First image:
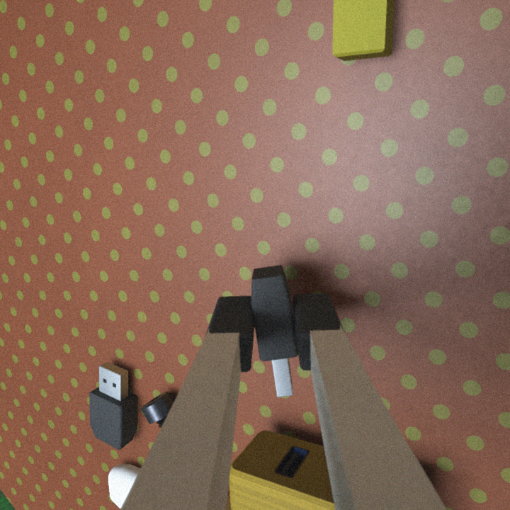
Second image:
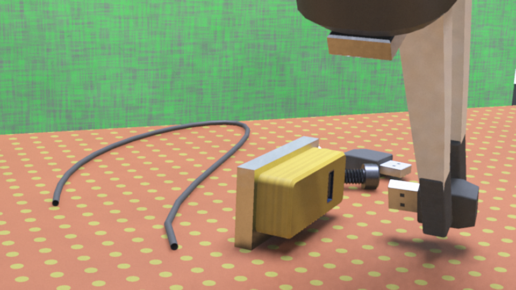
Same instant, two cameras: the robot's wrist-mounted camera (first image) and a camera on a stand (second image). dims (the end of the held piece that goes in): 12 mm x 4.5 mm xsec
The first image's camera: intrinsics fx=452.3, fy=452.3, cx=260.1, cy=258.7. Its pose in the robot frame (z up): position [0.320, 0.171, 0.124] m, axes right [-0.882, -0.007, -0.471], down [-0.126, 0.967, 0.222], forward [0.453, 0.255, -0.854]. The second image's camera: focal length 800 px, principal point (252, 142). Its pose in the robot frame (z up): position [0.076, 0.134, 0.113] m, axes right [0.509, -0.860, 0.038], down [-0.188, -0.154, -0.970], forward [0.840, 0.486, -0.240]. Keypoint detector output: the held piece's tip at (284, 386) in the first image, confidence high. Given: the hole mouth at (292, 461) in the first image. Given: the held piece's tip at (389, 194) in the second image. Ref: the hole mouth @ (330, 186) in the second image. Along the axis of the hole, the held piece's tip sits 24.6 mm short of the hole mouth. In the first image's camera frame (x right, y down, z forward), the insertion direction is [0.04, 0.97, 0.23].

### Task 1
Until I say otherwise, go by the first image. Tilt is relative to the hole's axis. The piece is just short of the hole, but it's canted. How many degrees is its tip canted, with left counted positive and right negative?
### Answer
-6°

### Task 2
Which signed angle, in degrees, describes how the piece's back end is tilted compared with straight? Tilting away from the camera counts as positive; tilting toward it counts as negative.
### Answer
+3°

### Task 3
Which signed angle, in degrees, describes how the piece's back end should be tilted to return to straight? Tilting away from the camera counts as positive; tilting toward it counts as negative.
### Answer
-3°

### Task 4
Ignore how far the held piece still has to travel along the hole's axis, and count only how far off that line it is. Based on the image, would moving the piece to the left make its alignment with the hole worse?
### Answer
Yes

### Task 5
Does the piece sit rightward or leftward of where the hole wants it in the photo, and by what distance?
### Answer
Leftward, 1.7 mm

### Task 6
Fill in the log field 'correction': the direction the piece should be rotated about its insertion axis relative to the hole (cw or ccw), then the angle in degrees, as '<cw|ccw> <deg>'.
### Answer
cw 27

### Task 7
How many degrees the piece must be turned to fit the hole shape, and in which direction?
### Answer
27° clockwise
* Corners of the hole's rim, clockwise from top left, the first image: (292, 446), (308, 451), (291, 477), (274, 471)
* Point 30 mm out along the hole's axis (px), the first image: (290, 369)
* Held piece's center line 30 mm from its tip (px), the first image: (269, 286)
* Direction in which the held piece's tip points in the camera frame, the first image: [0.15, 0.97, 0.17]
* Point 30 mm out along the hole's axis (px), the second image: (401, 199)
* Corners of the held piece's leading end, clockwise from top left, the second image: (390, 179), (390, 201), (388, 208), (387, 187)
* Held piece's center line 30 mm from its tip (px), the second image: (466, 205)
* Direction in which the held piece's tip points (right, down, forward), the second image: [-0.94, -0.12, 0.33]
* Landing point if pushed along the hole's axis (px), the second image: (332, 183)
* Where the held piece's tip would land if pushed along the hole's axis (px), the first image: (286, 461)

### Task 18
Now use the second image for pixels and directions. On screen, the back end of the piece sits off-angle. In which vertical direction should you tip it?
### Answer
Down

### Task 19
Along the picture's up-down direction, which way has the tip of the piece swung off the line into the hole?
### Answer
Downward
